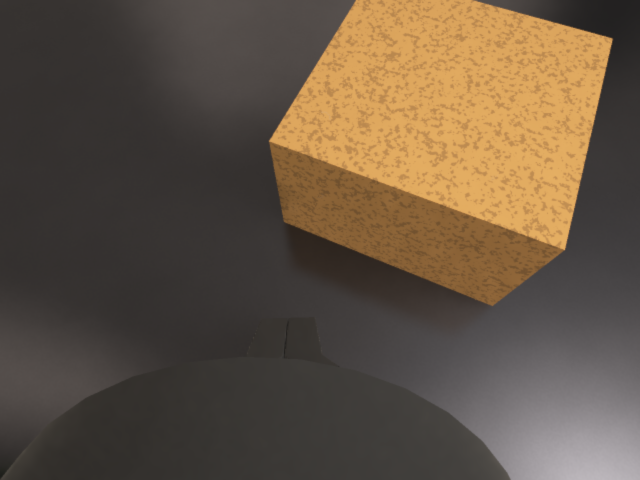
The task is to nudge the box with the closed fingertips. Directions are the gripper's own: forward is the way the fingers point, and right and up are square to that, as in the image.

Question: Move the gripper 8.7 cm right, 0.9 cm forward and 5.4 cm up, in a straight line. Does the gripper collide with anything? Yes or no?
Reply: Yes
